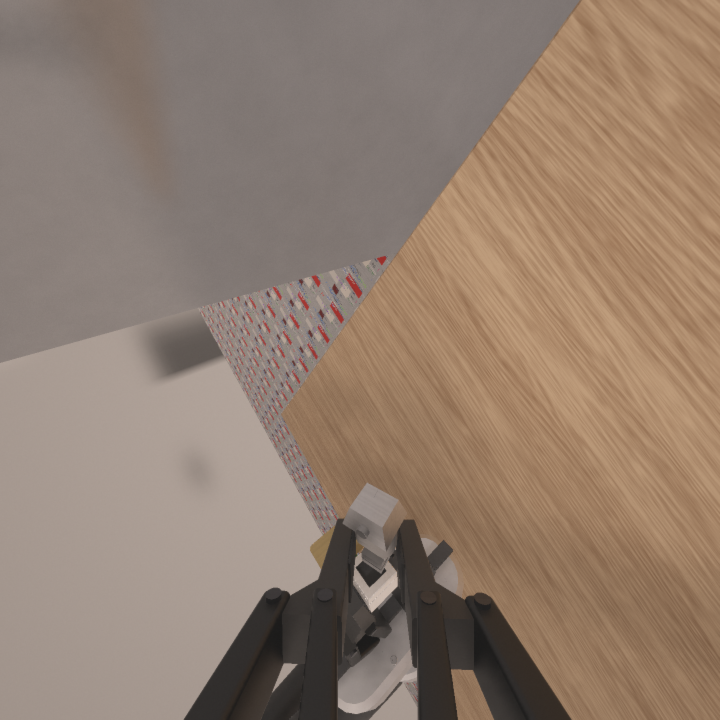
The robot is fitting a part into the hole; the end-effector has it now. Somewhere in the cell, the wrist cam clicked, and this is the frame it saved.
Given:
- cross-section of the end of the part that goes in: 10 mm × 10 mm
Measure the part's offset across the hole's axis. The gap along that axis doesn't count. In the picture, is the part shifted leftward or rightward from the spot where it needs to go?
It's shifted rightward.

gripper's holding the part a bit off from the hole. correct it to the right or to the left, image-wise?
to the left

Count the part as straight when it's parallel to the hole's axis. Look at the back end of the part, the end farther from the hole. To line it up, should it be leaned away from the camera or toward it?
Toward it

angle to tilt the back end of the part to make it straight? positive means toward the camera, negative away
+4.4°

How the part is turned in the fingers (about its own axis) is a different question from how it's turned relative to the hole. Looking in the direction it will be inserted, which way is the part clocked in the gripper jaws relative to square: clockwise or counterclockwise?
Clockwise

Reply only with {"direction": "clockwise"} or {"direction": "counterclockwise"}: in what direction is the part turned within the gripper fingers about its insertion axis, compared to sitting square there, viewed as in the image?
{"direction": "clockwise"}

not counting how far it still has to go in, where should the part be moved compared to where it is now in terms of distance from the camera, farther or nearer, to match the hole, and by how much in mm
farther, 2.8 mm

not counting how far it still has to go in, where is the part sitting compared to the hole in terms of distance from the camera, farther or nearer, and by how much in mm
nearer, 2.8 mm

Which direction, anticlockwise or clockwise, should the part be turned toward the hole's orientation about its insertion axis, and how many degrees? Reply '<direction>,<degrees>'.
clockwise,18.8

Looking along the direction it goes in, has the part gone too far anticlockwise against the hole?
Yes

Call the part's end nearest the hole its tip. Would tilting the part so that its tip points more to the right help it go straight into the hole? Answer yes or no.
yes

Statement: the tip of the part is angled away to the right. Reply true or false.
false
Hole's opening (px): [370, 569]
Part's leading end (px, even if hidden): [377, 557]
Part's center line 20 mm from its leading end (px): [376, 535]
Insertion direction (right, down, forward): [0.09, 0.77, 0.64]
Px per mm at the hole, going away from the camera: 2.2
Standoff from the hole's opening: 22.5 mm
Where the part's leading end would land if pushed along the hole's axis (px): [379, 573]
